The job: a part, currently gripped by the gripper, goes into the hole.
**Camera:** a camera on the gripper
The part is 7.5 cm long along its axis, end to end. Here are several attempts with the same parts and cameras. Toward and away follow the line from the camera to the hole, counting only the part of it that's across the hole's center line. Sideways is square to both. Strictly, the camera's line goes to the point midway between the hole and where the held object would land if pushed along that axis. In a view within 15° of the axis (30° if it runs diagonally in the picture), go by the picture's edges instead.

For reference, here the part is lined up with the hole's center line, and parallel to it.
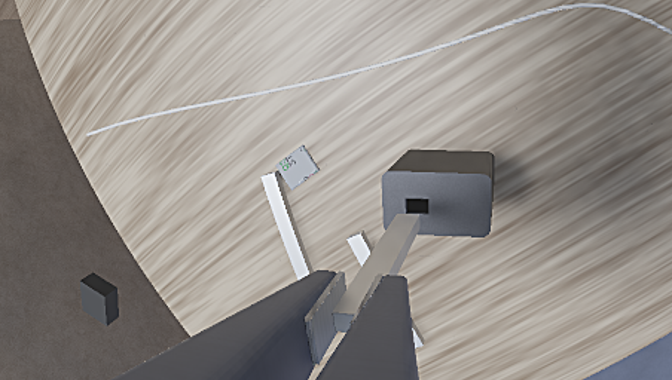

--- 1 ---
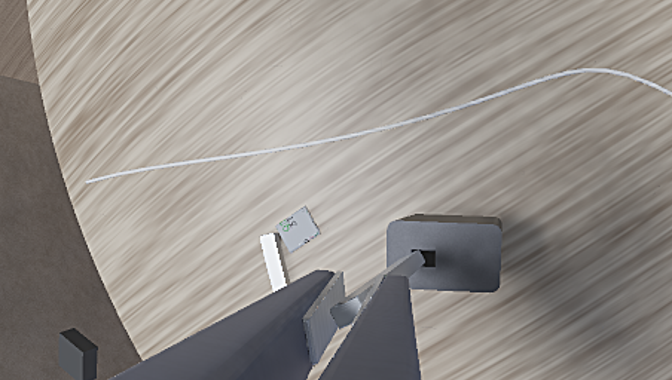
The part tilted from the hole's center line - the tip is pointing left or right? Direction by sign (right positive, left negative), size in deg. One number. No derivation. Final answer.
1

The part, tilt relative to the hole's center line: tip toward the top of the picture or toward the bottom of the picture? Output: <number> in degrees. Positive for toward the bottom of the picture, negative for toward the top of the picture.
-1

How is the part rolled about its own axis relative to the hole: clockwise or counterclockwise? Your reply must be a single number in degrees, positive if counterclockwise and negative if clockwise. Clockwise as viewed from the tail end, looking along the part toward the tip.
29

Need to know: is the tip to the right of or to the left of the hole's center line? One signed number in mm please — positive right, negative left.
-3.2

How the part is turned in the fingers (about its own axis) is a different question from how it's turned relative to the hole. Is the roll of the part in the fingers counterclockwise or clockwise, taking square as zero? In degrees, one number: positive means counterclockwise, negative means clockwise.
29

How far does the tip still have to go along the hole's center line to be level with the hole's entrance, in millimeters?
Can't tell exactly when looking along the axis: about 0 to 12 mm. A side view would settle it.

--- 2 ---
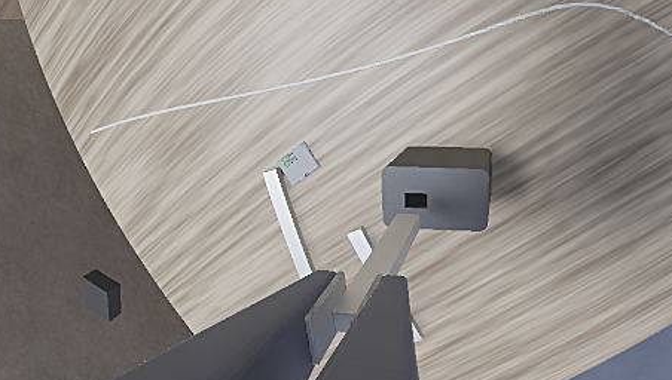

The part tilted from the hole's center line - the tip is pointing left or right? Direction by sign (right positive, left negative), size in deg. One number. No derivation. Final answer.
0

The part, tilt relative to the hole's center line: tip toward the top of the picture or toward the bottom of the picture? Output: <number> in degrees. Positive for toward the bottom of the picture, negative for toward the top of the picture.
0

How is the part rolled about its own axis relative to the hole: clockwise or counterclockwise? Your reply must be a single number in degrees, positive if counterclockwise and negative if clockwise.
0

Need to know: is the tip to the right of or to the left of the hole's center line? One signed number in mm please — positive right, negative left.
1.3

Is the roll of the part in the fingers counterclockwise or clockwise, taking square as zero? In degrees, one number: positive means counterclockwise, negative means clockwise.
0

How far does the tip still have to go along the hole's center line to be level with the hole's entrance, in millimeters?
22.7 mm

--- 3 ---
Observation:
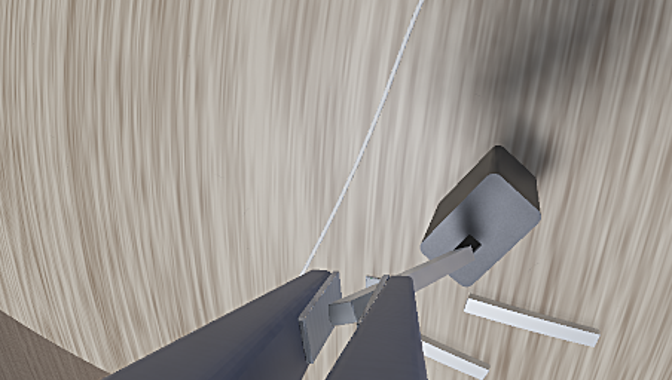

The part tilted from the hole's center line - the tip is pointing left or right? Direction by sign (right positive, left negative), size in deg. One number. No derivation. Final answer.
20

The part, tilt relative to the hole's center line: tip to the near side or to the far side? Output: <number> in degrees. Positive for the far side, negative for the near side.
10

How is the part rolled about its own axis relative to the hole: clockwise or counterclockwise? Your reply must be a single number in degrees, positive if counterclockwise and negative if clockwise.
-27

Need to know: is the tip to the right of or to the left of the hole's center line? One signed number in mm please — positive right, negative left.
-1.1

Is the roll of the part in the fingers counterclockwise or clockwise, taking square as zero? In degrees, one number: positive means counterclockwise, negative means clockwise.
19

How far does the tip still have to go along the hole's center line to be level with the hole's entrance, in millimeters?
11.2 mm

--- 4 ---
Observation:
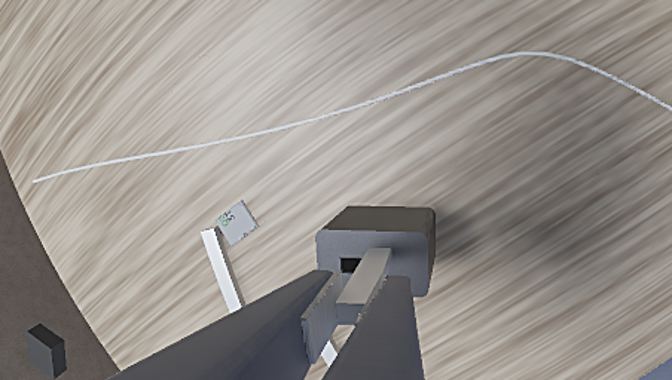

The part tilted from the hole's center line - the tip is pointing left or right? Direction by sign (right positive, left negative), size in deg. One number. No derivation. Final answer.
-5

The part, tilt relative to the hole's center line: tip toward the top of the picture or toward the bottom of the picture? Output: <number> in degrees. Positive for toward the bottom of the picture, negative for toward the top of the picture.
6

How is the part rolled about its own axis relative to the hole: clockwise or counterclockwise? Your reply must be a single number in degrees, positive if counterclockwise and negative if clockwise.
0

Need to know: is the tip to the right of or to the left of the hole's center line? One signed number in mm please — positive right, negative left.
12.3

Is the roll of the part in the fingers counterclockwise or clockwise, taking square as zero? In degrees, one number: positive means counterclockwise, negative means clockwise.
1

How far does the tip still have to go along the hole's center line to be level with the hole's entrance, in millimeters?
3.0 mm
